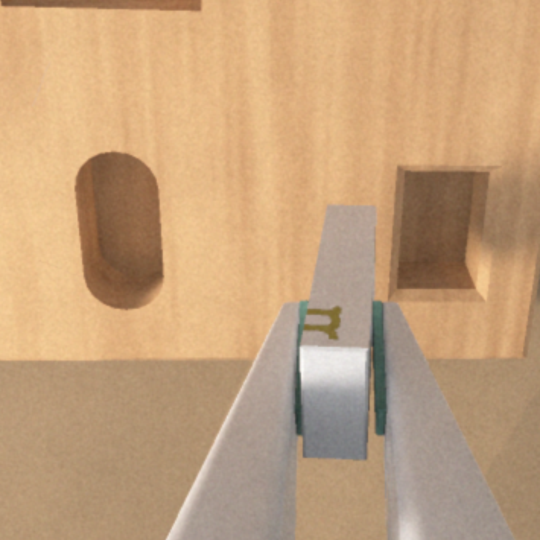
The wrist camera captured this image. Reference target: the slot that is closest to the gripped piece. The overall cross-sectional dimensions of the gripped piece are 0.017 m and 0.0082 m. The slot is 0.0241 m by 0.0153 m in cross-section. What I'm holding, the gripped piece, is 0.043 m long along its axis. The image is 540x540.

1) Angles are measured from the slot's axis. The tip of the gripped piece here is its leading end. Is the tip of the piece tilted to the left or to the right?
The tip is tilted to the right.

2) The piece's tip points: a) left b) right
b

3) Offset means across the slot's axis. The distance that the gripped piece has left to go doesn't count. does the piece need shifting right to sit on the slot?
yes

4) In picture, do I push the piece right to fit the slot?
Yes

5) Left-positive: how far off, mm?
16.3 mm

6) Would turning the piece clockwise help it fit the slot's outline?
Yes.

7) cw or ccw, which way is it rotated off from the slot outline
ccw

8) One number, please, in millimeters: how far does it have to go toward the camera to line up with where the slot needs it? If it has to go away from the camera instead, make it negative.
-6.4 mm
